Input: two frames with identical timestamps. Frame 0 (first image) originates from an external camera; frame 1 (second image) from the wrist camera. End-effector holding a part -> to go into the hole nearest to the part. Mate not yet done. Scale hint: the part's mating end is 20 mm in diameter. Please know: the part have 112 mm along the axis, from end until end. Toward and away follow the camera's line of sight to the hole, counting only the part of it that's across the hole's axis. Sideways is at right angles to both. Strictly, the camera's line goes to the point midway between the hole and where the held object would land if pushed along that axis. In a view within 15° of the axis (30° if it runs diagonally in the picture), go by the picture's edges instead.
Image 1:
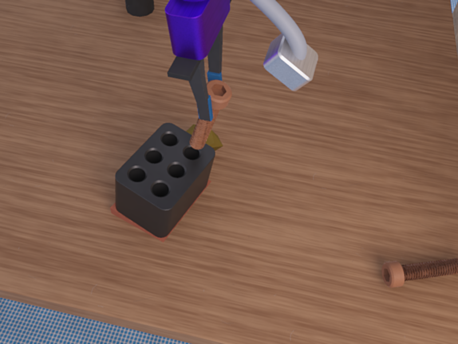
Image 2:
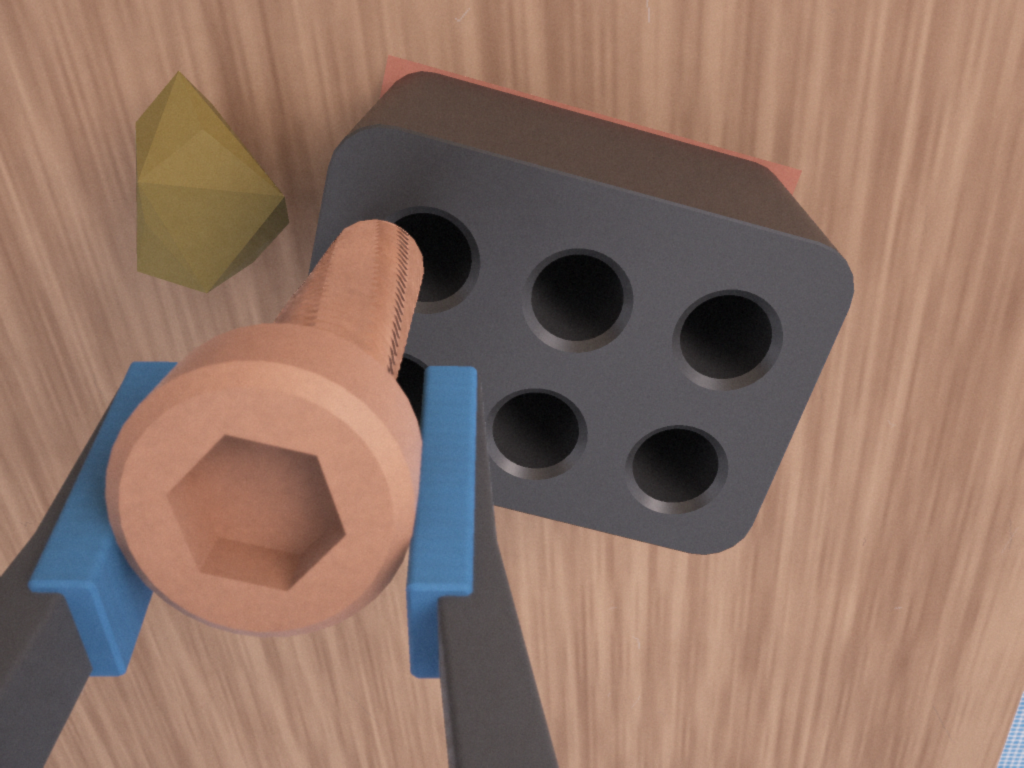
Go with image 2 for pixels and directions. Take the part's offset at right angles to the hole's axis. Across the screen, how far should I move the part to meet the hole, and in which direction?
9 mm to the right
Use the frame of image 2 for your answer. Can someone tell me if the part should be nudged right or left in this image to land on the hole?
It should be nudged right.
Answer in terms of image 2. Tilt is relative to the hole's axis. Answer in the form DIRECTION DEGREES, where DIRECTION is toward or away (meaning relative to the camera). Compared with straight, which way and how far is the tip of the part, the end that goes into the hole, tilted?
away 7
